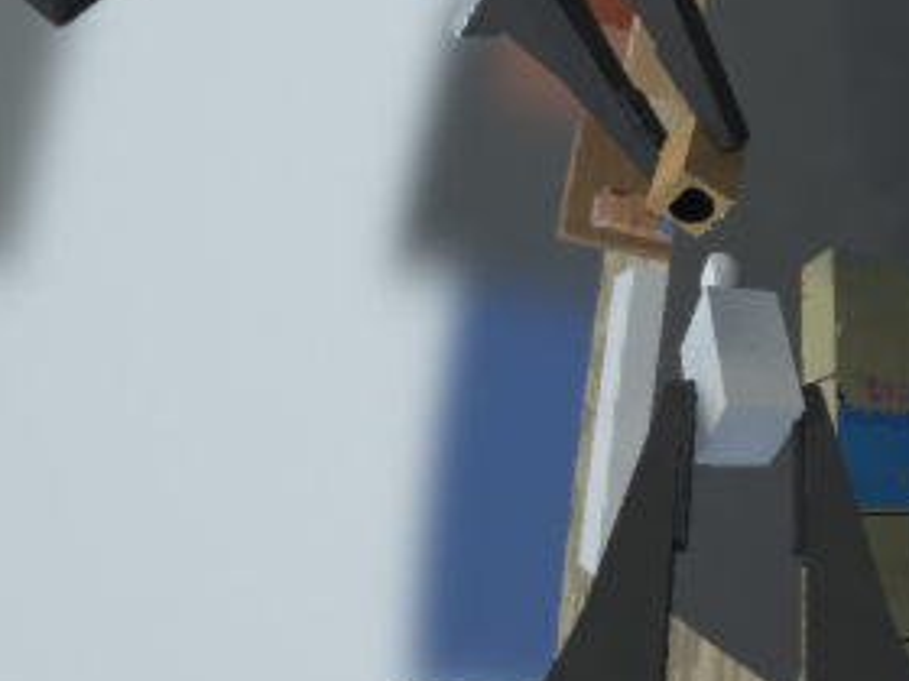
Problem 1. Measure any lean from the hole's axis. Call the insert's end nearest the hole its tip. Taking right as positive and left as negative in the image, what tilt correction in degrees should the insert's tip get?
14.0°
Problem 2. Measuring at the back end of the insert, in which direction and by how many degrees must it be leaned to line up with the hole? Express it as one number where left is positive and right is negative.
+14.0°
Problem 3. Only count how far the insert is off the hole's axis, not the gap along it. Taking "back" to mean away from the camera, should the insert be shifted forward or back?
forward
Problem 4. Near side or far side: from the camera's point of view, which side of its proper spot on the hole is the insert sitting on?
Far side
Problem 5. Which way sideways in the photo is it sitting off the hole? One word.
right
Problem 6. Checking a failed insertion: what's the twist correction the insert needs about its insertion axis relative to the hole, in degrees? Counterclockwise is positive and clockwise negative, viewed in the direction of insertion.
-20.7°
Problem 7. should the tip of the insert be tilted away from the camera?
no
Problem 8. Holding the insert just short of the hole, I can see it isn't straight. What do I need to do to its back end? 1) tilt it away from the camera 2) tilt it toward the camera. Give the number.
1
